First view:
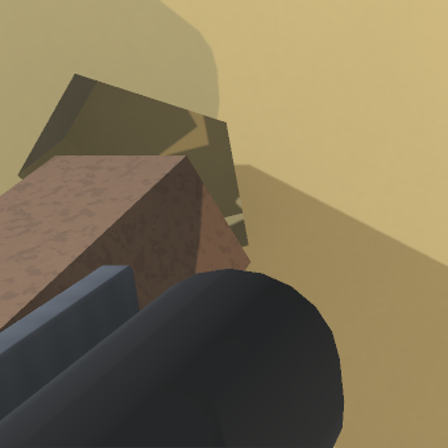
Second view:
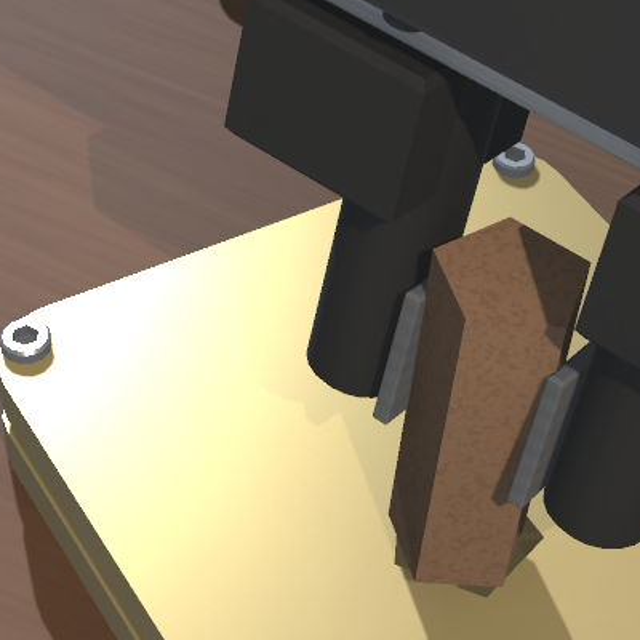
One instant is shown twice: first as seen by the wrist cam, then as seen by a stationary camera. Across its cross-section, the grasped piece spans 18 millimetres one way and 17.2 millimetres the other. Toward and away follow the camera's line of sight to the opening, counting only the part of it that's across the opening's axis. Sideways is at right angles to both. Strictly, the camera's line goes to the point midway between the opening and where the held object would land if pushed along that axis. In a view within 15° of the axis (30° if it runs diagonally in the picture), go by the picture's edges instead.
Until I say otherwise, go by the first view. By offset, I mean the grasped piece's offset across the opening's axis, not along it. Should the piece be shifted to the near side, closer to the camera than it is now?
Yes
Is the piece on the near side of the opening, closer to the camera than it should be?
No
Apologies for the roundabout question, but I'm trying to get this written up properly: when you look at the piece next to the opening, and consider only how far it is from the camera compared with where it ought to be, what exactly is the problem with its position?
It's too far from the camera
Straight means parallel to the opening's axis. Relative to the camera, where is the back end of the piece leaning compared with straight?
Toward the camera
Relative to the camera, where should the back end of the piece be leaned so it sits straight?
Away from the camera
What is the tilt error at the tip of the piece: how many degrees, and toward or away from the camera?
2° away from the camera
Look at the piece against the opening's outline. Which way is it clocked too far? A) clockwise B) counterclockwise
B
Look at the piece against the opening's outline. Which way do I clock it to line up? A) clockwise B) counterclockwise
A
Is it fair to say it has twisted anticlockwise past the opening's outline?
Yes
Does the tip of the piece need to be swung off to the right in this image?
No.
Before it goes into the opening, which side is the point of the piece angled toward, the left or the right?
It's angled toward the right.
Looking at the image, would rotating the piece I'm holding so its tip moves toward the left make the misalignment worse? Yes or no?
No
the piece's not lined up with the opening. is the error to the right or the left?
to the right
